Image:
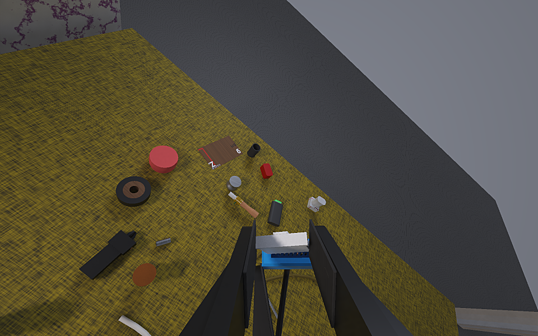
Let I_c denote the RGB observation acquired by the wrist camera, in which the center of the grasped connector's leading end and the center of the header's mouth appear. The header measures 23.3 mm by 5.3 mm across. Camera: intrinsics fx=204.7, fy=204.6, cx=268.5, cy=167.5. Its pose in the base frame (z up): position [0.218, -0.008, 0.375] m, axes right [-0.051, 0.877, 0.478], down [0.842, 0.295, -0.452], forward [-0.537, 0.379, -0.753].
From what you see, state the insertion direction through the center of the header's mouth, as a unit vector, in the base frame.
[0.00, 0.49, -0.87]

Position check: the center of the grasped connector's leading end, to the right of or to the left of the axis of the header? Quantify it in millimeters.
2 mm left

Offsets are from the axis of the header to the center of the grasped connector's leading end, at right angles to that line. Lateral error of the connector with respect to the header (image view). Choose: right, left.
Left

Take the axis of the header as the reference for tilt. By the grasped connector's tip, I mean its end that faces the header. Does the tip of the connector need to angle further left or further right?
Further left

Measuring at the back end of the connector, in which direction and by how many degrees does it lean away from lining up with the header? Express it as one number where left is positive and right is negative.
+16°

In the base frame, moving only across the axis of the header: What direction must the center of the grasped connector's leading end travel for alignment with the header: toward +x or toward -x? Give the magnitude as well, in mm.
0 mm

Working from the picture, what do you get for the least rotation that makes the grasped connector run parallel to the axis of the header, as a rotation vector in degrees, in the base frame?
[-16, -1, 0]

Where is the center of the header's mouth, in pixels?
(291, 252)

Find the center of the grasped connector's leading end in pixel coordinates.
(288, 247)

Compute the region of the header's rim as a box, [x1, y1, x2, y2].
[270, 247, 312, 258]

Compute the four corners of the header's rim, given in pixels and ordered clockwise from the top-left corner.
(270, 248), (311, 247), (312, 257), (270, 258)

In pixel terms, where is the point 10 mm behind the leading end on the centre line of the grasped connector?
(283, 243)

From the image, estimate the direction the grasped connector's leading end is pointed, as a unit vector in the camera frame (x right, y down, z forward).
[0.29, 0.52, 0.81]

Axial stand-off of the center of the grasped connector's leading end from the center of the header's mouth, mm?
Hard to tell from nearly end-on: about 1 to 14 mm. A side view would settle it.

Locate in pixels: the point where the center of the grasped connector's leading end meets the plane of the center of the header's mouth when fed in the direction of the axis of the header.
(286, 251)

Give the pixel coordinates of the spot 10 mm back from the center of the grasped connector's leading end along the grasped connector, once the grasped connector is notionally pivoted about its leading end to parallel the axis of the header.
(289, 243)

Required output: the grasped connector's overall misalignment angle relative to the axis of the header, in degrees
16
